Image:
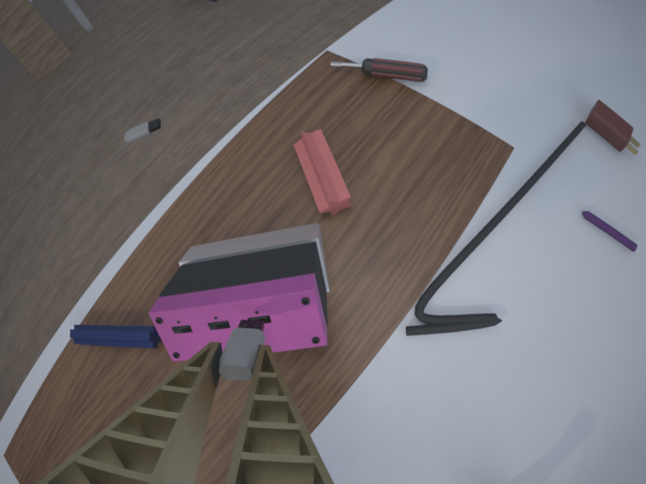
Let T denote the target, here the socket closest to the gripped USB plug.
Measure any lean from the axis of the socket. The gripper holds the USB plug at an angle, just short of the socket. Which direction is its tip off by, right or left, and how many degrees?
Right, 2 degrees

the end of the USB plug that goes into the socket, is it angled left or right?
right

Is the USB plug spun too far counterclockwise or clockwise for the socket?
Clockwise

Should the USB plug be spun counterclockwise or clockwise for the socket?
Counterclockwise

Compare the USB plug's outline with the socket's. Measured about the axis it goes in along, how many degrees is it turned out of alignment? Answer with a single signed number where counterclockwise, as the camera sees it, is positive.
-13 degrees

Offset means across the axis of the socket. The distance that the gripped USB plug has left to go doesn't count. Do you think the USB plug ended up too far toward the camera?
Yes

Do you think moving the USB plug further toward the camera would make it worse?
Yes

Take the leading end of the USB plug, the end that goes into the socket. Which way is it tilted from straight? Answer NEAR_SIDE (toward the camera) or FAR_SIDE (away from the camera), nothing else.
FAR_SIDE

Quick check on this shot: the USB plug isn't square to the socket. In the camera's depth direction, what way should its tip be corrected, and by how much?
Toward the camera, 7°

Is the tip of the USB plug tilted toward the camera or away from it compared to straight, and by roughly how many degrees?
Away from the camera, 7°

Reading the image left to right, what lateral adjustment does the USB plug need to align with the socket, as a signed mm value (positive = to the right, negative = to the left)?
+3.0 mm

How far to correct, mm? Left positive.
-3.0 mm
